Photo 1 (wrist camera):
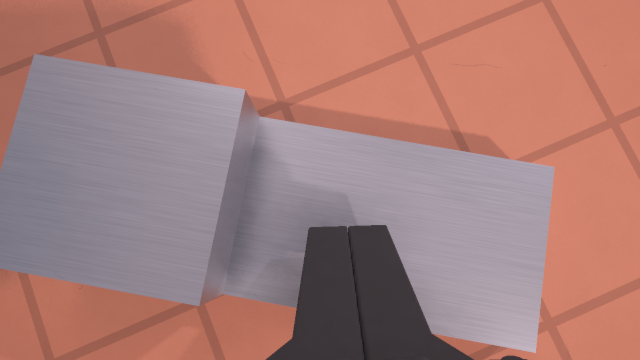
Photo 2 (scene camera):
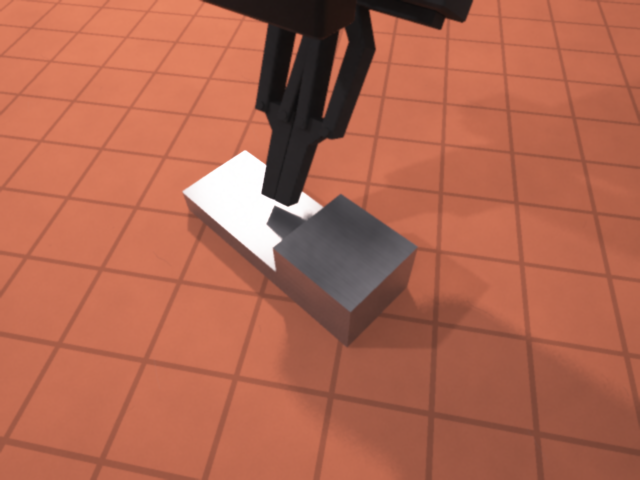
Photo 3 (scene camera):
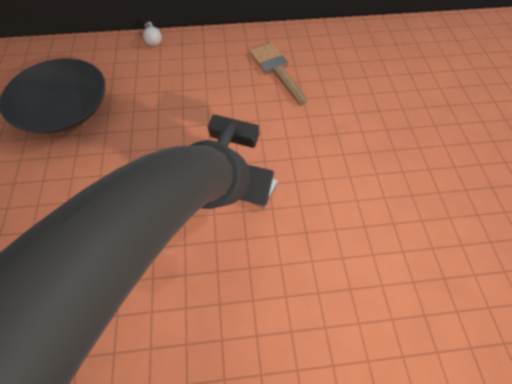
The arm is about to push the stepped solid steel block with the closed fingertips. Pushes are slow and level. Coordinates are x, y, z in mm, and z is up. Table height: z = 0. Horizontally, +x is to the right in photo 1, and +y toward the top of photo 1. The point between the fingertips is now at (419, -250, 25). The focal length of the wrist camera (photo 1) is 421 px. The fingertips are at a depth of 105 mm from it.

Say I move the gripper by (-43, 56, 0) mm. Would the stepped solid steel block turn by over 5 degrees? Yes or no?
Yes

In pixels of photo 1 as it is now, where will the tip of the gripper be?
(188, 39)

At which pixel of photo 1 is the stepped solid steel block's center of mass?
(250, 204)

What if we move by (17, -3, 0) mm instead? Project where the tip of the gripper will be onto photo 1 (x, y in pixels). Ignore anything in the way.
(416, 260)
